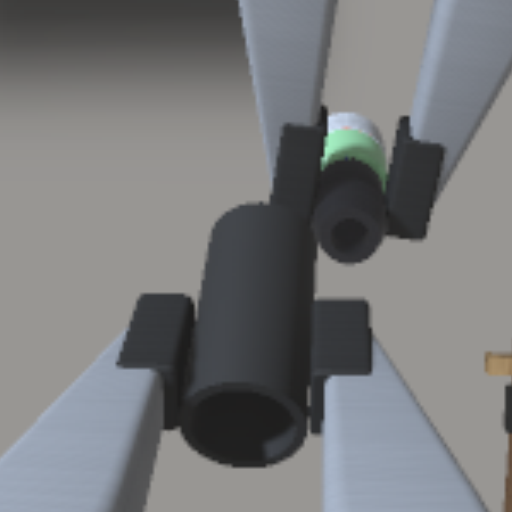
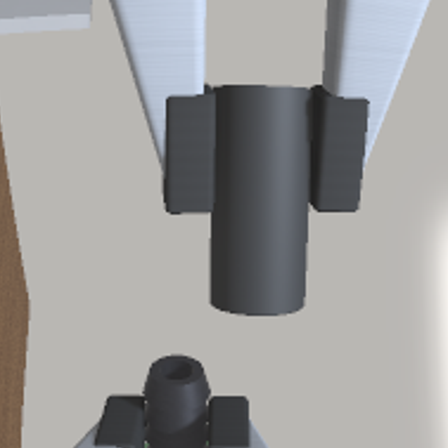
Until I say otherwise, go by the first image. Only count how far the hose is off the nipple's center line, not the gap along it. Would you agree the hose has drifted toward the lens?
Yes
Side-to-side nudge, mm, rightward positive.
14.3 mm
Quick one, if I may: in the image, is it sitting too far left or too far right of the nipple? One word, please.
left
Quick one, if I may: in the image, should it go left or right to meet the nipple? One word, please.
right
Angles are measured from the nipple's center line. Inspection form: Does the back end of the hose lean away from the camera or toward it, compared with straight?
The back end leans 15° away from the camera.
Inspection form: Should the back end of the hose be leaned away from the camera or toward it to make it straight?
The back end should be leaned 15° toward the camera.
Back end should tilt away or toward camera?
toward
